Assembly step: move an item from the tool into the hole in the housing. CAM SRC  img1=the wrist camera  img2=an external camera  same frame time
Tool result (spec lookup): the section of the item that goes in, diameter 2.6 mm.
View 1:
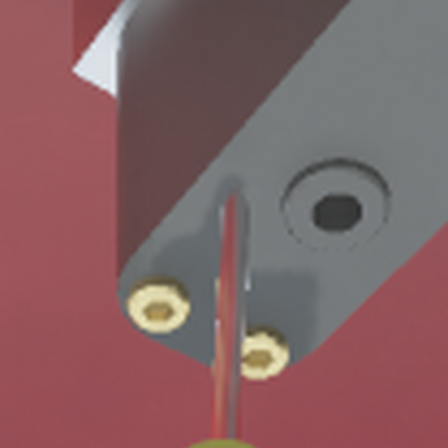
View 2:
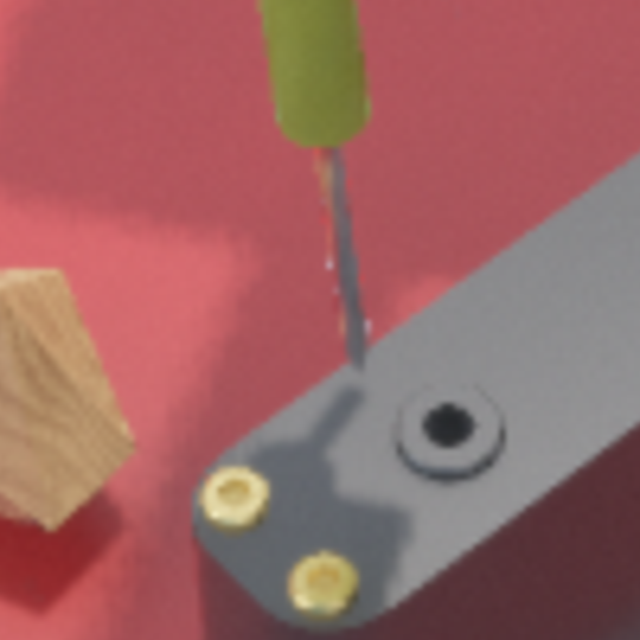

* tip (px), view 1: (237, 184)
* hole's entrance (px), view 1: (337, 213)
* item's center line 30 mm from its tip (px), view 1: (226, 404)
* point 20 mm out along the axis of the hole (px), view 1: (352, 359)
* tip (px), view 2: (359, 371)
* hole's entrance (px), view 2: (449, 425)
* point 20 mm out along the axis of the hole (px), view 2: (445, 302)
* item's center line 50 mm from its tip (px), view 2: (311, 29)
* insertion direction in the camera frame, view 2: [0.03, 0.68, 0.73]
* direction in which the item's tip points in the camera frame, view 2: [0.09, 0.72, 0.69]
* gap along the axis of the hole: 0.2 mm
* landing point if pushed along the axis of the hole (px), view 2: (359, 372)
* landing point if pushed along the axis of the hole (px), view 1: (237, 183)

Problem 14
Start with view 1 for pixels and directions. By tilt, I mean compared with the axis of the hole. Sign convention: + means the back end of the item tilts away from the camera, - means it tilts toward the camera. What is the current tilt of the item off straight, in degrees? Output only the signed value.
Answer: -3

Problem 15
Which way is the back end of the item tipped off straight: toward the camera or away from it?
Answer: The back end is tipped toward the camera.

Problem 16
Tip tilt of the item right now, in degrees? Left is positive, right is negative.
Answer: -4°

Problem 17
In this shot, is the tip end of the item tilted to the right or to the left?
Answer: It's tilted to the right.

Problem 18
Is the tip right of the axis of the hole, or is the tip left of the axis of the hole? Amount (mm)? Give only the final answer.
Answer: left, 9.5 mm

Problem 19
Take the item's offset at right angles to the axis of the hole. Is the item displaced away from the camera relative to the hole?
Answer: No

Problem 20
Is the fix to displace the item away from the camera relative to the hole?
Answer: Yes
